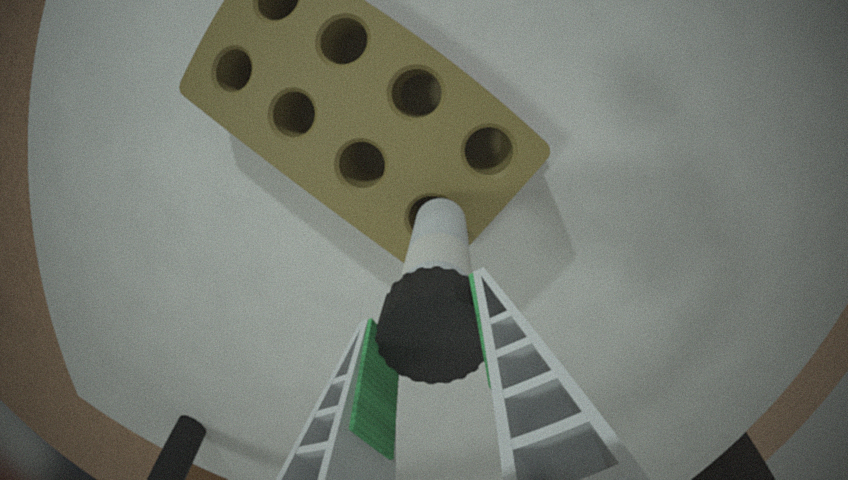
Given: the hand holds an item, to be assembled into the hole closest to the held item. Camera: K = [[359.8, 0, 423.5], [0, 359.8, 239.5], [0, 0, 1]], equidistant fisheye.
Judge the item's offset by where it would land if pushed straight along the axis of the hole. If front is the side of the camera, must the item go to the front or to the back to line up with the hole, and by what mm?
To the back, 3 mm.
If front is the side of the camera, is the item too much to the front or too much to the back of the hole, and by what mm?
Too much to the front, 3 mm.
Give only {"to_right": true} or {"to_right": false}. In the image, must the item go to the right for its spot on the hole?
{"to_right": false}
